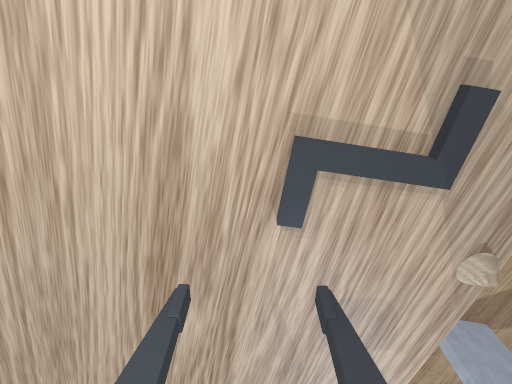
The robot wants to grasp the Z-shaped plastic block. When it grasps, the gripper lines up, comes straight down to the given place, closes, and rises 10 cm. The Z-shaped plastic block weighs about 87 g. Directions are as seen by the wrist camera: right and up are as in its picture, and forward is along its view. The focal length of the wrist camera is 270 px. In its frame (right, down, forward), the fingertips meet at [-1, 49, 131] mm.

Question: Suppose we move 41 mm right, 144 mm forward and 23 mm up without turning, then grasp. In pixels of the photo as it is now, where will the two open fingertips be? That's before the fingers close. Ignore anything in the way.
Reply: [265, 216] and [325, 217]

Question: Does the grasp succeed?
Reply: Yes.
